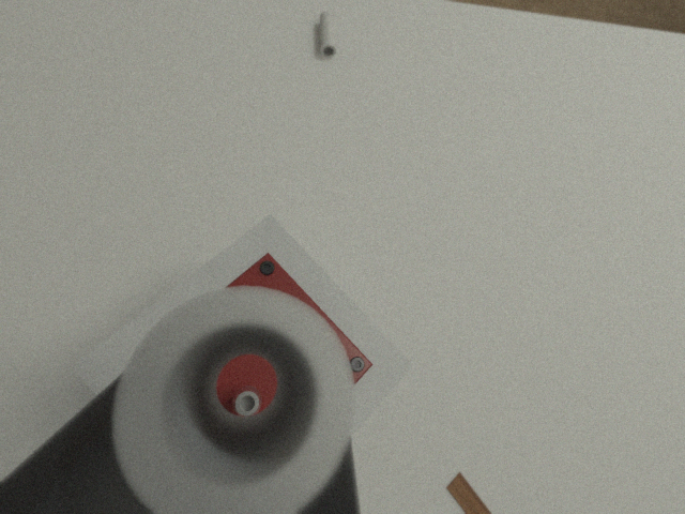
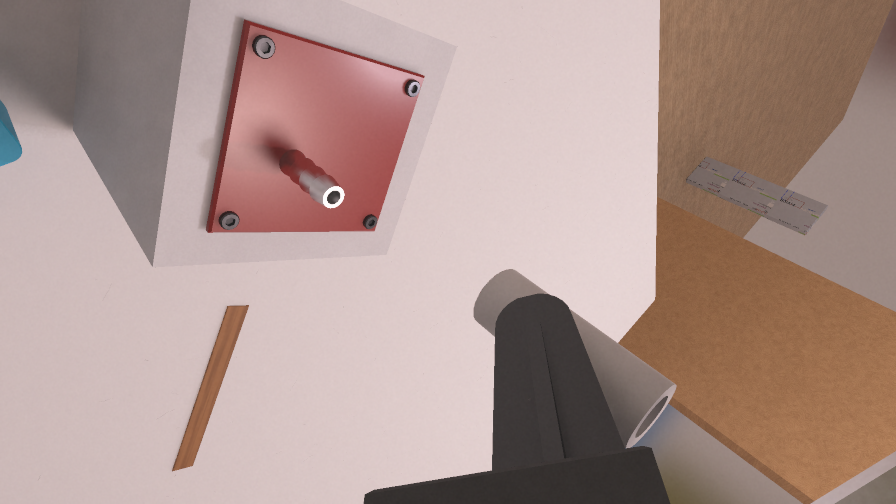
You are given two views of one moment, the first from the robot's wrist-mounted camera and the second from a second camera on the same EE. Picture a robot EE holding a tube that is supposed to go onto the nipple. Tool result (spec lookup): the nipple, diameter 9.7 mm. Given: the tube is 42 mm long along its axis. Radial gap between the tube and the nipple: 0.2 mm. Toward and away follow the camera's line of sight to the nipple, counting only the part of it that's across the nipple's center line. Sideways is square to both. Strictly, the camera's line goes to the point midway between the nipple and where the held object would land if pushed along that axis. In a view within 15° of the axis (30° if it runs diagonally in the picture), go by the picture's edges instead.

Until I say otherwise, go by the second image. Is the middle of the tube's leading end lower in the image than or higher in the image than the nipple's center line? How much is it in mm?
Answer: 7.0 mm higher
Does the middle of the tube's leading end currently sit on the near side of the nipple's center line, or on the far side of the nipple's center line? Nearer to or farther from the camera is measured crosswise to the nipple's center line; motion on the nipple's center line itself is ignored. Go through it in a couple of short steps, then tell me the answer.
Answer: Leading end at (496, 295), nipple at (333, 197)
Gap along the axis ≈ 65.5 mm
Pushed straight on, it lands at (351, 183)
Its miss has a component of 4.7 px to the far side
Scale that way ≈ 2.47 px/mm
Offset = 4.7 / 2.47 = 1.9 mm
Answer: far side
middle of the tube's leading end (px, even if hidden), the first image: (247, 384)
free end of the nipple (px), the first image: (247, 403)
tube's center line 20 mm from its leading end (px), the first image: (246, 388)
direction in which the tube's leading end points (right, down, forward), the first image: [-0.23, 0.29, 0.93]
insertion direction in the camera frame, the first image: [-0.23, 0.29, 0.93]
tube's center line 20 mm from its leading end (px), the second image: (560, 346)
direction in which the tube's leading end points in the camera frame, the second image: [-0.65, -0.50, 0.58]
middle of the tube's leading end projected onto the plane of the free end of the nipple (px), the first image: (248, 380)
